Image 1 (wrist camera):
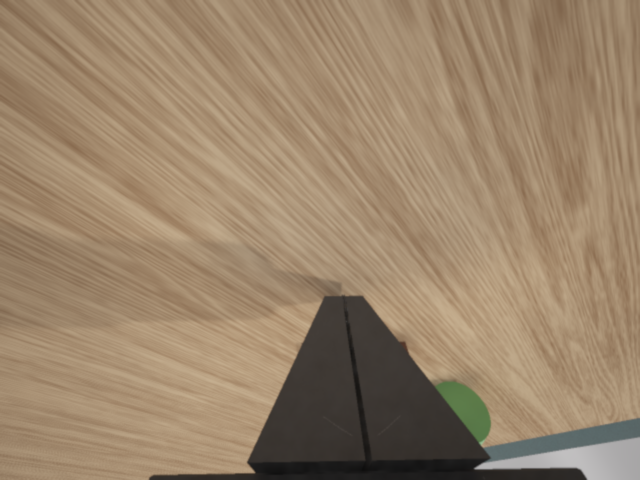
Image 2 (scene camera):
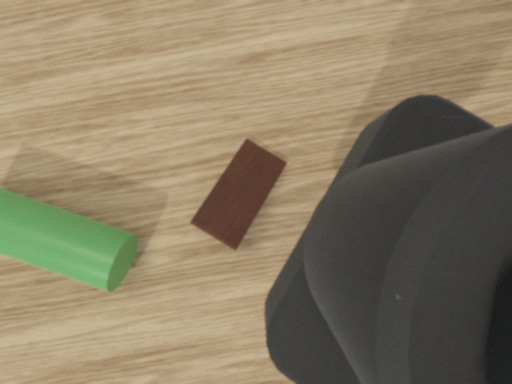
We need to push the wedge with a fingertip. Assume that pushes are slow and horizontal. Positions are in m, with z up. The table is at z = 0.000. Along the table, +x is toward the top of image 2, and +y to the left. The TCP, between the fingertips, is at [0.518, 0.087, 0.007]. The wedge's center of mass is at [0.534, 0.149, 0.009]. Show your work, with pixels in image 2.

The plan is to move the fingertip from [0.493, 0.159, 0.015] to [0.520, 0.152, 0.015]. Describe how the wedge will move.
Center of mass: [235, 202]
Path: [217, 268] to [229, 224]
Looking along the push, its line passes 0.001 m right of the center of mass.
That leaves almost no lever to turn it.
Answer: It slides along with almost no turn.
